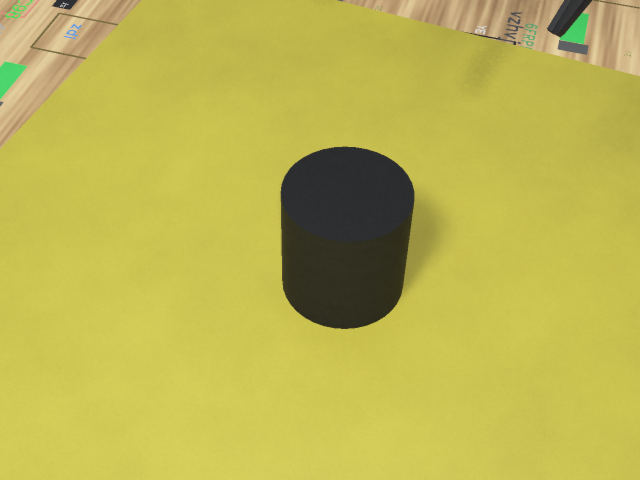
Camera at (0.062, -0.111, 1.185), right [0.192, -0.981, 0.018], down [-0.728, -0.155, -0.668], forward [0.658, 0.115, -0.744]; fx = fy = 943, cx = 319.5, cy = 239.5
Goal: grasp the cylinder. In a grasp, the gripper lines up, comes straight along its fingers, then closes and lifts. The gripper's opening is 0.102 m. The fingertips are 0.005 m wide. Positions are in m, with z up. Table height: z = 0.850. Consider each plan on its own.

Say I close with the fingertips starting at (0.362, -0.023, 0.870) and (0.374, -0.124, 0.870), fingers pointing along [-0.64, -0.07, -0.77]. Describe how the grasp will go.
The fingers miss it, and close on air.

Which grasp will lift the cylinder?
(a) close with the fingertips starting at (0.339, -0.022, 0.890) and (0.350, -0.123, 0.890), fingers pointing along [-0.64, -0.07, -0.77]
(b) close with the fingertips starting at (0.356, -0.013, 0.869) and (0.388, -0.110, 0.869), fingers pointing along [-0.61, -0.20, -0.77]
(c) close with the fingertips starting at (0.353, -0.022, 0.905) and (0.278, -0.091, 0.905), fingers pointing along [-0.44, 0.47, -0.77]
(a)

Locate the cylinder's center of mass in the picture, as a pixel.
(345, 238)

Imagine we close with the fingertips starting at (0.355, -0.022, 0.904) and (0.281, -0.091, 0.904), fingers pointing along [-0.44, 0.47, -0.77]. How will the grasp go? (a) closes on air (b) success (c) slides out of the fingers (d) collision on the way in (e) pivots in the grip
c

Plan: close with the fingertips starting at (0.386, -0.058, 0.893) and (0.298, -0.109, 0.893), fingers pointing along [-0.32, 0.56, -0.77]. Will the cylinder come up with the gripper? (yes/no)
yes

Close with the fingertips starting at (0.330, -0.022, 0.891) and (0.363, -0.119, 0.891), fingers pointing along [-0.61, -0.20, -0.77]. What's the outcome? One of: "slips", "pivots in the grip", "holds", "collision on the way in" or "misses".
holds

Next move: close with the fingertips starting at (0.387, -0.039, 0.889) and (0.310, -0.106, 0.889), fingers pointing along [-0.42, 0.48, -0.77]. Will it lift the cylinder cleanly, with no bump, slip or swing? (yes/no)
yes

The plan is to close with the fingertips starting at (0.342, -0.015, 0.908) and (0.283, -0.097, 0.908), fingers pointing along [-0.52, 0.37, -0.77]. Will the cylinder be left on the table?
Yes.

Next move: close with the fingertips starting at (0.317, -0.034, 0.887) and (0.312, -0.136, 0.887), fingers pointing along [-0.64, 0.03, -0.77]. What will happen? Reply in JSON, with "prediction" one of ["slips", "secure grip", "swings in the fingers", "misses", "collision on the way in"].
{"prediction": "secure grip"}

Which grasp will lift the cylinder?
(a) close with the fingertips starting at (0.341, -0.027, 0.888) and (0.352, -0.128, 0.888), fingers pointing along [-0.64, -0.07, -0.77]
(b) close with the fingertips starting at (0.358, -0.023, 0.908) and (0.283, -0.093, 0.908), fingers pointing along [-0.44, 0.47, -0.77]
(a)
